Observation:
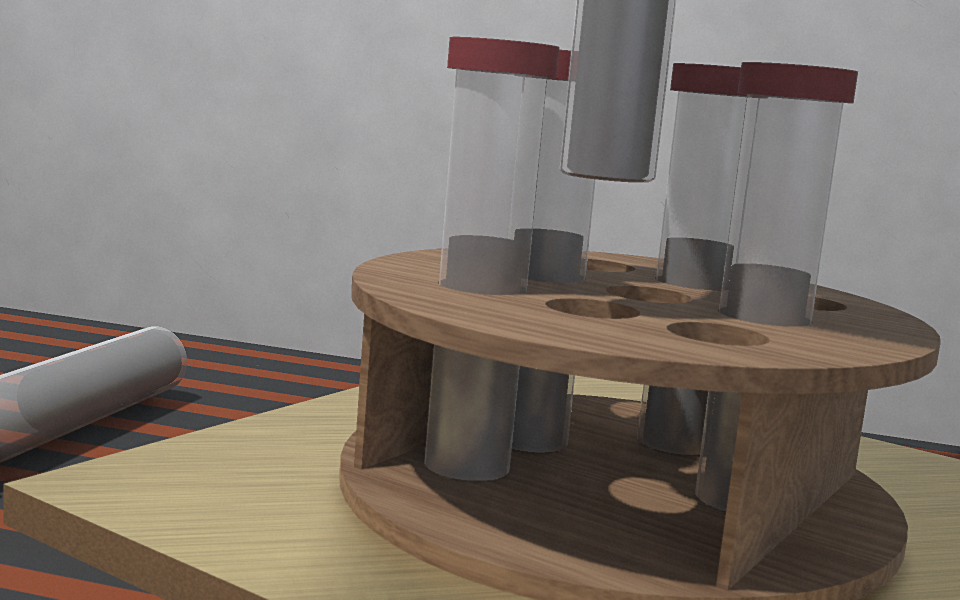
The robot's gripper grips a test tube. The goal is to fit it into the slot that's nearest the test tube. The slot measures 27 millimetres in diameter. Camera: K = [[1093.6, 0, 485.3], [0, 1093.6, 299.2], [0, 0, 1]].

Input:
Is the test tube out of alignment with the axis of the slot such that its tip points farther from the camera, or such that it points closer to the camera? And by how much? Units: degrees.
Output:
farther, 0.2°
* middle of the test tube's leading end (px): (606, 177)
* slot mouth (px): (592, 308)
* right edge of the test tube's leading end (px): (650, 181)
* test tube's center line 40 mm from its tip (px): (623, 28)
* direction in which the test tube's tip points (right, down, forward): [-0.09, 0.98, 0.19]
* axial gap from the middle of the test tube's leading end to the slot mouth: 37.0 mm
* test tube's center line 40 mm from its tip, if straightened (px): (623, 28)
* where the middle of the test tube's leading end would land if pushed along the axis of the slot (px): (592, 308)
